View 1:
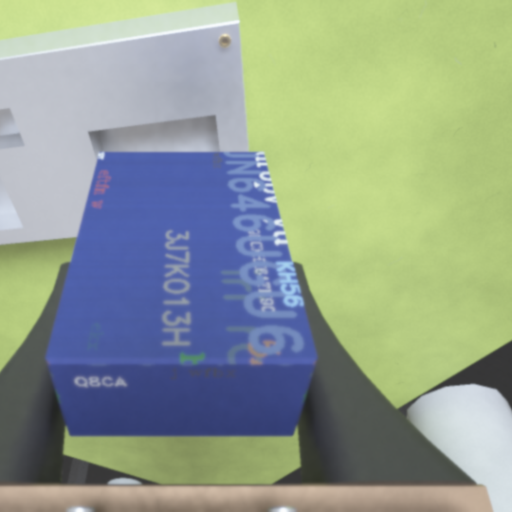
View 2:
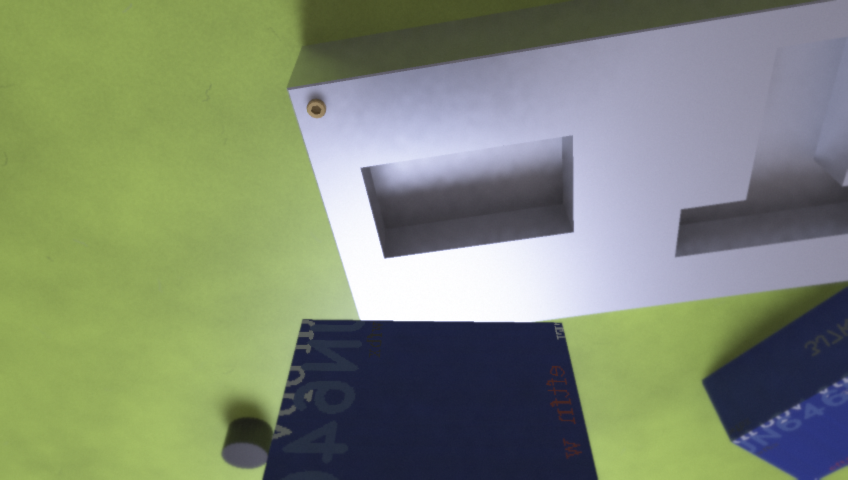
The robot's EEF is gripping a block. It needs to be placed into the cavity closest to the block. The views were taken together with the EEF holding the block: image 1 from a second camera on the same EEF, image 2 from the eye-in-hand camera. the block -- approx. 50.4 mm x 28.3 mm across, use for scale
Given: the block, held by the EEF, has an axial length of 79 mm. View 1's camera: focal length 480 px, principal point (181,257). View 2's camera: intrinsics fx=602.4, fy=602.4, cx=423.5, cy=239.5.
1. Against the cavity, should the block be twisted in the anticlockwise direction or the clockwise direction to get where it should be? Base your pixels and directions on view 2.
anticlockwise

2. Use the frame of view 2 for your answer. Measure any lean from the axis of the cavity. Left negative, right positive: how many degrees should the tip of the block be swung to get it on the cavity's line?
-2°

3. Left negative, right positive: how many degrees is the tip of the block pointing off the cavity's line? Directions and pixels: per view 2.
2°

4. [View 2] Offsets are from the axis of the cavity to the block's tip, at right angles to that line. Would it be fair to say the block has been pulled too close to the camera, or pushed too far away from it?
pushed

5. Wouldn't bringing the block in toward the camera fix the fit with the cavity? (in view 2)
Yes

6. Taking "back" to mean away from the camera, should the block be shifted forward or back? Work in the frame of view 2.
forward

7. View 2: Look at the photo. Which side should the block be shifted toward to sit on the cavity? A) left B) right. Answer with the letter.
B

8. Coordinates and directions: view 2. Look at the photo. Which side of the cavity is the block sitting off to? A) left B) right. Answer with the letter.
A

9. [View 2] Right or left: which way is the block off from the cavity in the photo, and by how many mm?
Left, 13 mm
